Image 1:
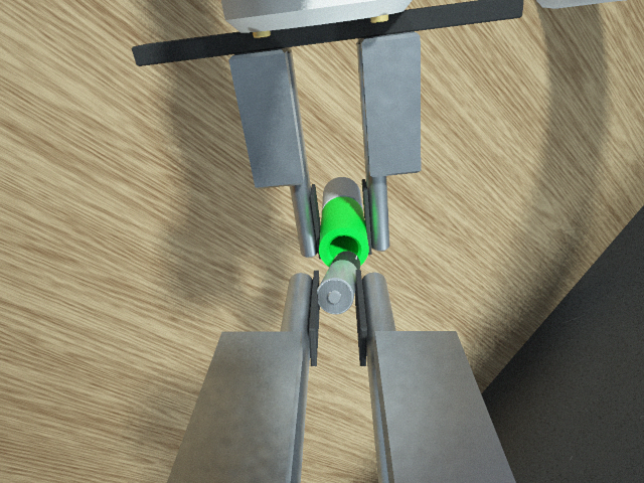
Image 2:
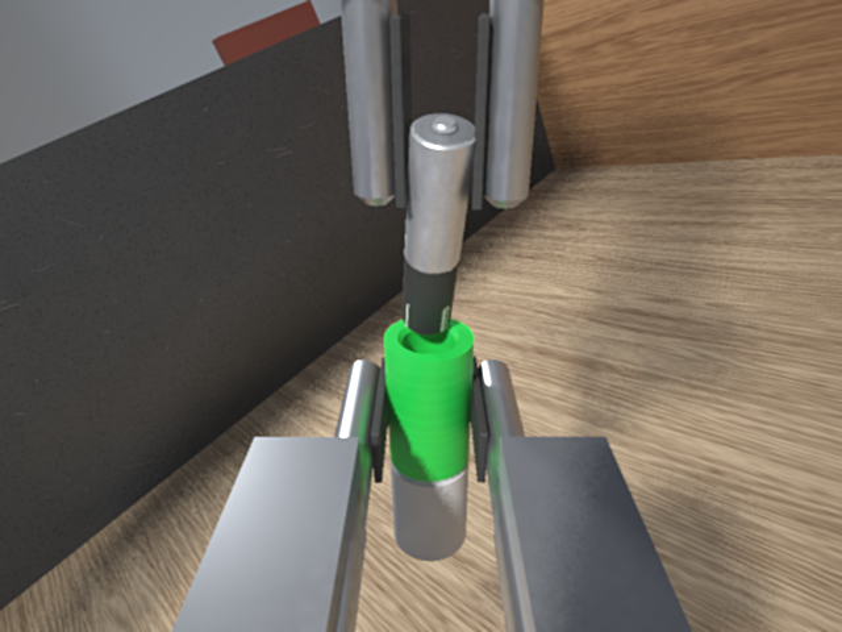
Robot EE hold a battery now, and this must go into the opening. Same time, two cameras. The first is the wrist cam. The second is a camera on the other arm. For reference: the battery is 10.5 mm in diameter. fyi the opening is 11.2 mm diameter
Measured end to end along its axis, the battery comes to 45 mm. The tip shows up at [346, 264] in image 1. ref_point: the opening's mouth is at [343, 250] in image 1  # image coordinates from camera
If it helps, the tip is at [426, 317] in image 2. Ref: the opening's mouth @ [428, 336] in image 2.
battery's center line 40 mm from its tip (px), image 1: [336, 292]
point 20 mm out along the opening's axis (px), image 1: [345, 278]
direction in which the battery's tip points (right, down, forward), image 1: [0.13, -0.15, 0.98]
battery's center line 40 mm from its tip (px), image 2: [442, 151]
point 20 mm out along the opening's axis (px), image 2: [428, 246]
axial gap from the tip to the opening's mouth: 1.7 mm
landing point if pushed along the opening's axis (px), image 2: [426, 324]
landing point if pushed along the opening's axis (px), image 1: [346, 262]
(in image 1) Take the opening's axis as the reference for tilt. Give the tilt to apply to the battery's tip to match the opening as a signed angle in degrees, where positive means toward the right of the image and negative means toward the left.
-5°
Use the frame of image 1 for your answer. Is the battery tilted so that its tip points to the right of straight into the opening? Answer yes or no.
yes
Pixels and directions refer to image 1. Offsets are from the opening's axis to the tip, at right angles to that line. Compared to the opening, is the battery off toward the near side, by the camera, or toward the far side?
Toward the far side, 5.2 mm.
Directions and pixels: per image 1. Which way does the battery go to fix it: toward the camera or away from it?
Toward the camera, 5.2 mm.
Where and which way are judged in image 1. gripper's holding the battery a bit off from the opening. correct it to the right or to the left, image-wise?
to the left
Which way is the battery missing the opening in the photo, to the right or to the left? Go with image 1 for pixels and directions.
It's missing it to the right.
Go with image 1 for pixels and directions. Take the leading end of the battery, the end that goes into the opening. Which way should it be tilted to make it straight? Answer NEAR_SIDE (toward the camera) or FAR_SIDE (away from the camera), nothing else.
NEAR_SIDE
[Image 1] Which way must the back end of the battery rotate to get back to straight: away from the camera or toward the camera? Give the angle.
Away from the camera, 19°
